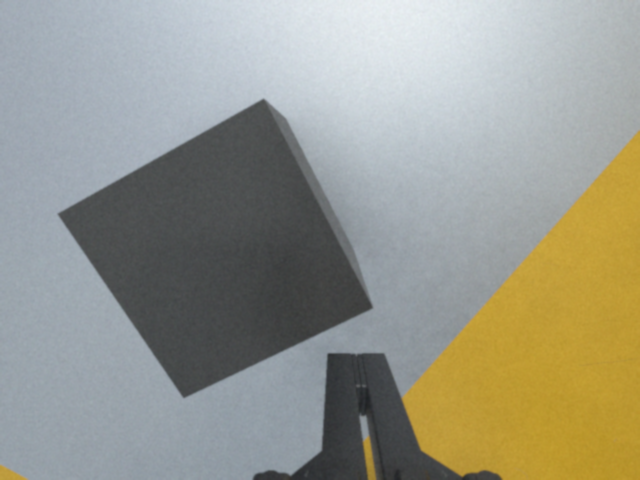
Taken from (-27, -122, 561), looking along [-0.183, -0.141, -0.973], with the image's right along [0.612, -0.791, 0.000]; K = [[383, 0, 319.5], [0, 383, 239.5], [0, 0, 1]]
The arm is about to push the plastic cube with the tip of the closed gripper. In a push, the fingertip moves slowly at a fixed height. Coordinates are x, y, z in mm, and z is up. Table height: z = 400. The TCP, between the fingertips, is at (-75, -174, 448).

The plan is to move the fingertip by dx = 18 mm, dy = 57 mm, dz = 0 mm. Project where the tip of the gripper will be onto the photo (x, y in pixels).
(245, 218)

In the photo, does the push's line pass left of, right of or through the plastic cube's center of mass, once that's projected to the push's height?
Right of it

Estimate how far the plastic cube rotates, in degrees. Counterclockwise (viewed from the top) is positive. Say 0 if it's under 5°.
16

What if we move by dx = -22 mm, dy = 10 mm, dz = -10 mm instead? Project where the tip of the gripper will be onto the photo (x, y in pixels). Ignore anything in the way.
(292, 379)

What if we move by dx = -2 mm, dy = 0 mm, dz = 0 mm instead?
(351, 371)

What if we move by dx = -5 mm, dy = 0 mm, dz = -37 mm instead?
(340, 326)

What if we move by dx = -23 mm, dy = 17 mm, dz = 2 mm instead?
(272, 391)

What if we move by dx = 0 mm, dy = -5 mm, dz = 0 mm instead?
(366, 375)
